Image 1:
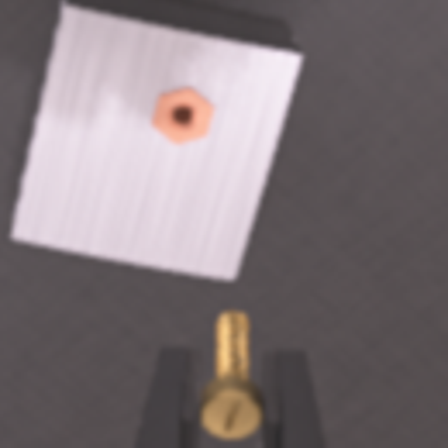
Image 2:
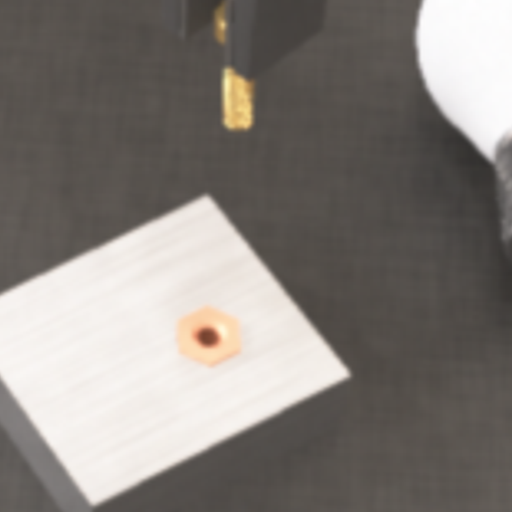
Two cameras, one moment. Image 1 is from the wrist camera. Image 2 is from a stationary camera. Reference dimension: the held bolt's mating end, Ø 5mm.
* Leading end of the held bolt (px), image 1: [233, 322]
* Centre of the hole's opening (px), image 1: [183, 117]
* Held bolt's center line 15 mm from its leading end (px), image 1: [232, 369]
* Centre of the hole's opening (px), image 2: [208, 334]
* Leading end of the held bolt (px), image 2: [238, 120]
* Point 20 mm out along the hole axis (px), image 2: [213, 280]
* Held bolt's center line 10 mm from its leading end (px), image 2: [239, 83]
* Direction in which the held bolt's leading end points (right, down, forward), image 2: [0.06, 0.66, 0.74]
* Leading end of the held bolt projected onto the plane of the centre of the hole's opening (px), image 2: [216, 354]
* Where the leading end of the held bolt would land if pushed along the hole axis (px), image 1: [203, 127]
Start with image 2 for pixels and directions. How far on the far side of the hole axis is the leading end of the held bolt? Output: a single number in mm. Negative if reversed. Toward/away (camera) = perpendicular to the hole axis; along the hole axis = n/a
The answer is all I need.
-5.0
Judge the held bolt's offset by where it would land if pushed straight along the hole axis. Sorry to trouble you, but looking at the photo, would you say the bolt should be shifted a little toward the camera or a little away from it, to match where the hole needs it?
away
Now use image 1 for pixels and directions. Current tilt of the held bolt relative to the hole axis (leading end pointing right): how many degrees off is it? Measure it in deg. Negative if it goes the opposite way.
5
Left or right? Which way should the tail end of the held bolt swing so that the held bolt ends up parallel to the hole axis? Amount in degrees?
5 degrees right
